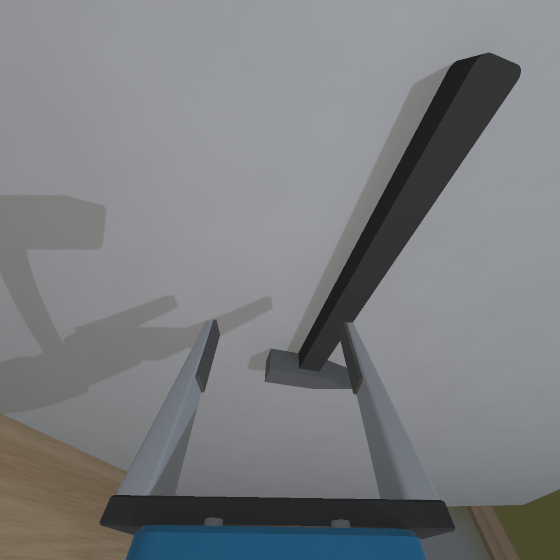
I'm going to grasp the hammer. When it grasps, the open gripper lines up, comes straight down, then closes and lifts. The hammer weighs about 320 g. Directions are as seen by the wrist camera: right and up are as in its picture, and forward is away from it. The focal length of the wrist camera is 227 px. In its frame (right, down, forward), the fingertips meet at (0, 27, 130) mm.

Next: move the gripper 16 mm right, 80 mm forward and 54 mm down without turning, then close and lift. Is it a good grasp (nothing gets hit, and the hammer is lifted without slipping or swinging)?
No.
